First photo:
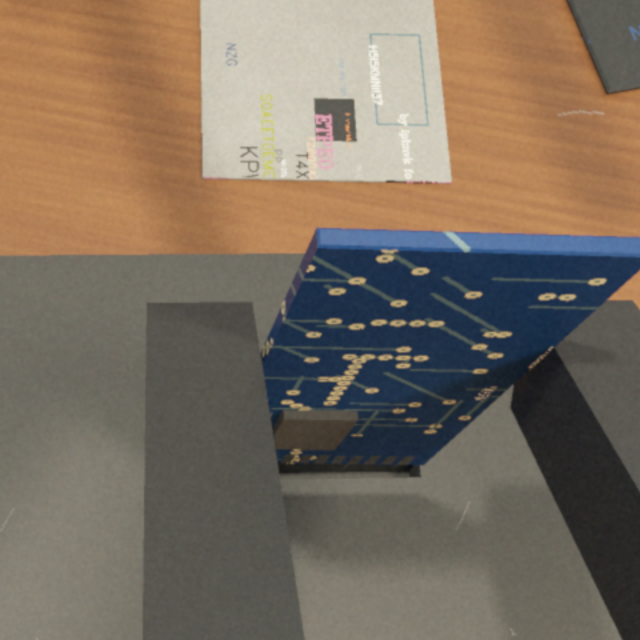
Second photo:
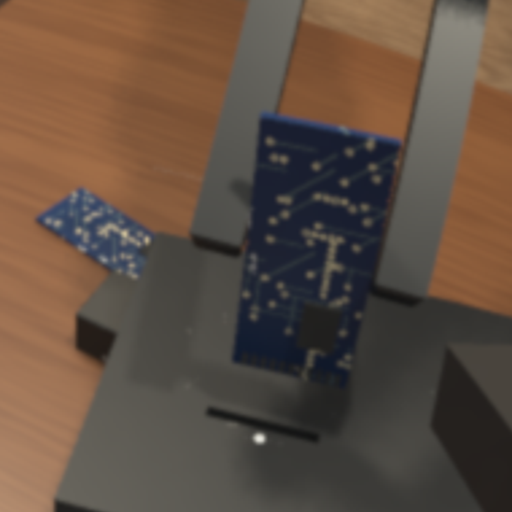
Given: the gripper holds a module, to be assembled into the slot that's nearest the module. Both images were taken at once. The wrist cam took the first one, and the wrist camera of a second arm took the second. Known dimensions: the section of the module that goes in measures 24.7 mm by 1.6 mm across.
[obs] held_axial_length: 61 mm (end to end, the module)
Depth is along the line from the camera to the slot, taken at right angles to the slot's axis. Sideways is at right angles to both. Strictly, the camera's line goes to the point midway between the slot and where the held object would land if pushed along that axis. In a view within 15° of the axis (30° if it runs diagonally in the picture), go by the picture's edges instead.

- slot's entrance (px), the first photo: x=322, y=468
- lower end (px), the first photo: x=320, y=457
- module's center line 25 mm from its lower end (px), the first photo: x=369, y=393
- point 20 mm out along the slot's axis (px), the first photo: x=349, y=415
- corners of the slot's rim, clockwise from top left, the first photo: x=223, y=460, x=419, y=457, x=421, y=477, x=224, y=480
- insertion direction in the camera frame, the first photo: [-0.03, 0.38, 0.92]
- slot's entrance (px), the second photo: x=262, y=424
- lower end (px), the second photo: x=288, y=373
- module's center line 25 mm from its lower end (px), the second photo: x=305, y=285
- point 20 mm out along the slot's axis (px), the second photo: x=276, y=367
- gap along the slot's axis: 15.0 mm
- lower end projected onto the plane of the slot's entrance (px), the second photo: x=277, y=415
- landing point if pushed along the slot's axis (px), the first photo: x=303, y=493

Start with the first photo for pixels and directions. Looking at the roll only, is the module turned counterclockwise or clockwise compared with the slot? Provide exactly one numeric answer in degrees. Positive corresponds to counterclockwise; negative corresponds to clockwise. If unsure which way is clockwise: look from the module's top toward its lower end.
-1.1

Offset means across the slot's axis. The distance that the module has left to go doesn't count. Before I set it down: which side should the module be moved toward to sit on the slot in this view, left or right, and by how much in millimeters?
Right, 0.8 millimeters

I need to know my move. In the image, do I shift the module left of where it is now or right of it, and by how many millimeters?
Right of it, 0.8 mm

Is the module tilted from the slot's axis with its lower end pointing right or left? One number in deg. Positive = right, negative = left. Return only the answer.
-3.7

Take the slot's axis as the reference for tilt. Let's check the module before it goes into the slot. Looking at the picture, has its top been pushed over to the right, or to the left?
Right

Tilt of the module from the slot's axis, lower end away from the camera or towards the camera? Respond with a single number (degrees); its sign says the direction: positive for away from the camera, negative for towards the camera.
2.3

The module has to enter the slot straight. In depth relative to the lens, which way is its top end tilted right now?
Toward the lens

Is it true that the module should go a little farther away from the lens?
Yes

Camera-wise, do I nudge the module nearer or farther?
farther
